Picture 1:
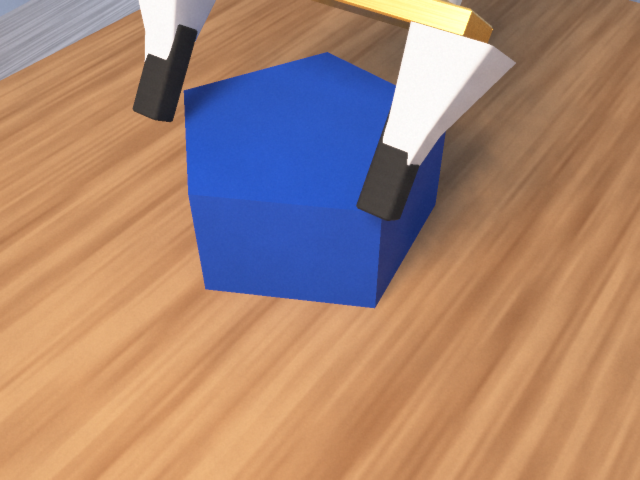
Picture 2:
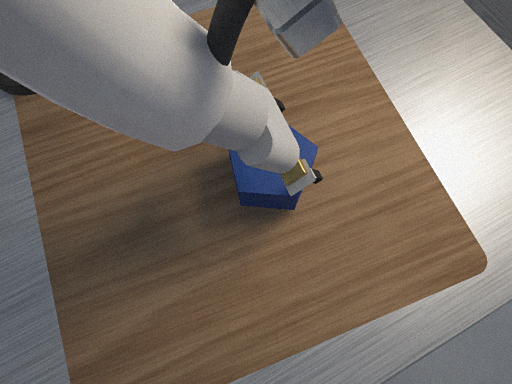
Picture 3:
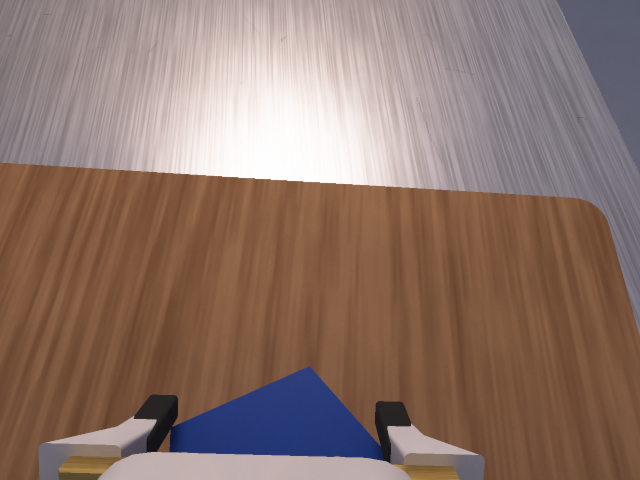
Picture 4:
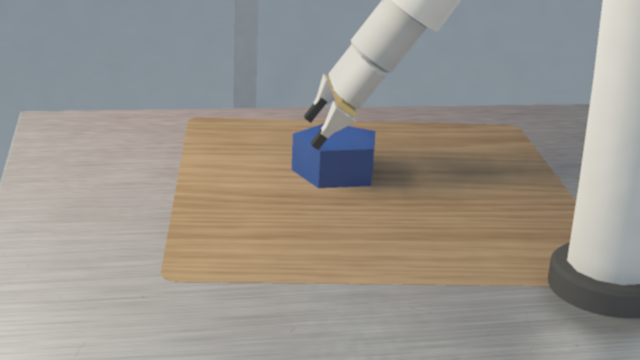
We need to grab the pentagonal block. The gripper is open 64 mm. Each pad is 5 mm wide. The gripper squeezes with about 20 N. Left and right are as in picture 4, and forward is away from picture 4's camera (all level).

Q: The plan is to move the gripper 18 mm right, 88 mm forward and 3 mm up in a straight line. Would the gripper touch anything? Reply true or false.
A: false
